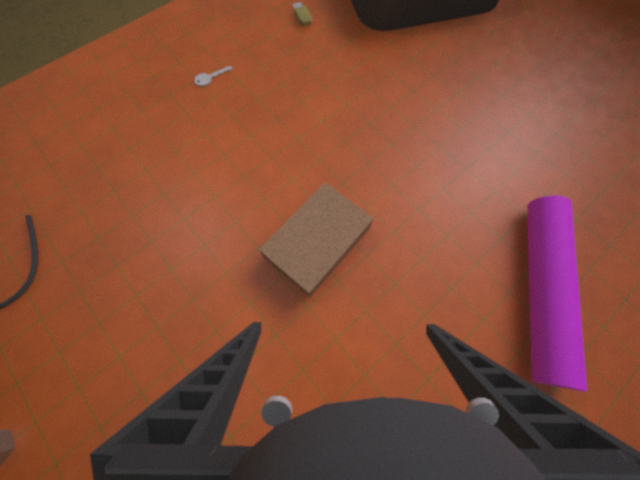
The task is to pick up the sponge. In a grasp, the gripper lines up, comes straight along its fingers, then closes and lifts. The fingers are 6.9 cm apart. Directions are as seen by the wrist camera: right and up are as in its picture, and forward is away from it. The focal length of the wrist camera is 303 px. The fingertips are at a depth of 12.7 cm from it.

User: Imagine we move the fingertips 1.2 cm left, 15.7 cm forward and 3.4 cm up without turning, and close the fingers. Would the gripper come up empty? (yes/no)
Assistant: yes

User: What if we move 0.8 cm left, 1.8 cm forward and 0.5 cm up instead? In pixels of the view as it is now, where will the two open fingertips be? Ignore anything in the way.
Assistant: (252, 304) and (396, 306)

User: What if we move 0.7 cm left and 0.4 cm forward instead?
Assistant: (247, 324) and (406, 325)

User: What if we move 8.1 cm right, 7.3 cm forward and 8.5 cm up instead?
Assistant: (405, 167) and (509, 168)

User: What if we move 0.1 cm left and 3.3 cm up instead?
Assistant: (260, 248) and (424, 250)

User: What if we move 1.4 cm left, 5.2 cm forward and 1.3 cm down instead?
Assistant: (255, 323) and (371, 325)

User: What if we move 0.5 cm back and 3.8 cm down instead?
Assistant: (259, 424) and (430, 426)

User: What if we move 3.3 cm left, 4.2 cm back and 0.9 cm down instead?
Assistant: (116, 403) and (361, 406)

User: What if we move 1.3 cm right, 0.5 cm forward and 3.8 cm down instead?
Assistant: (293, 411) and (452, 413)
